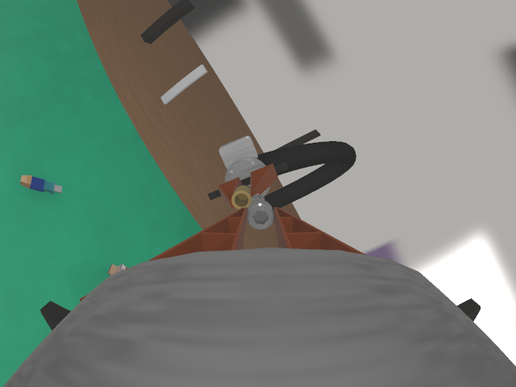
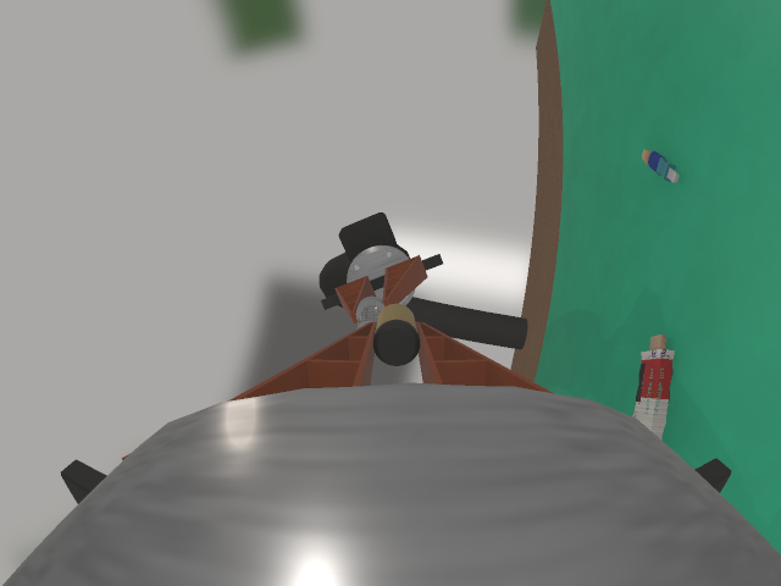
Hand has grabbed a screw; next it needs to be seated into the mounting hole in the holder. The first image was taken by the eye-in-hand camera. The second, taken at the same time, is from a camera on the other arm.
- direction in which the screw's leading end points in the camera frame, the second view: [0.02, 0.17, -0.99]
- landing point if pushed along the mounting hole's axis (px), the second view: [368, 332]
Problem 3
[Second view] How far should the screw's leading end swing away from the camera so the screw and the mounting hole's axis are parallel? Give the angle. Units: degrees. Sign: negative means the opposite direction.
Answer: 1
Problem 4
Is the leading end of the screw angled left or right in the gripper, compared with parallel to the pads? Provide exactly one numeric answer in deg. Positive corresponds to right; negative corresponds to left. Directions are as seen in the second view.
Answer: 3
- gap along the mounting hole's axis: 0.3 mm
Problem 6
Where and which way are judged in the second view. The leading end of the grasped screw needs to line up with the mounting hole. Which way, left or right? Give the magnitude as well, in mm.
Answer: right, 12.8 mm
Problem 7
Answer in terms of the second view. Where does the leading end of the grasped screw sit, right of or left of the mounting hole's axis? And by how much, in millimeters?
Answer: left, 12.8 mm
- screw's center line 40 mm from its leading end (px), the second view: [371, 313]
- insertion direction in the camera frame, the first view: [-0.01, -0.21, 0.98]
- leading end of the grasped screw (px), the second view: [368, 332]
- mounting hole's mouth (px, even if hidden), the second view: [396, 321]
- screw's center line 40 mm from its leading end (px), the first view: [260, 213]
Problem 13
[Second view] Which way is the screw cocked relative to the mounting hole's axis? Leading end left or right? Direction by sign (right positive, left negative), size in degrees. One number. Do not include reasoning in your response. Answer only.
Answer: 1
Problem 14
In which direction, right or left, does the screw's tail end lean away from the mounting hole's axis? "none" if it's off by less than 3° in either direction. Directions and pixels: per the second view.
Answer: none
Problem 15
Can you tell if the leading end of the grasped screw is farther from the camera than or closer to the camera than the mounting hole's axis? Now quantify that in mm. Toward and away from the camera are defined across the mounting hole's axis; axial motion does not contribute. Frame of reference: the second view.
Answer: farther, 7.2 mm
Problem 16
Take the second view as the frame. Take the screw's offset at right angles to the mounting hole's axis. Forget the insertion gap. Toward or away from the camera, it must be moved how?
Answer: Toward the camera
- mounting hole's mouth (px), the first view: [241, 200]
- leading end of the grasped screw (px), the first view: [257, 200]
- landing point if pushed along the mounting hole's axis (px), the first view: [257, 200]
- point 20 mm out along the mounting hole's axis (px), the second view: [395, 311]
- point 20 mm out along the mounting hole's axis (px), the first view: [239, 206]
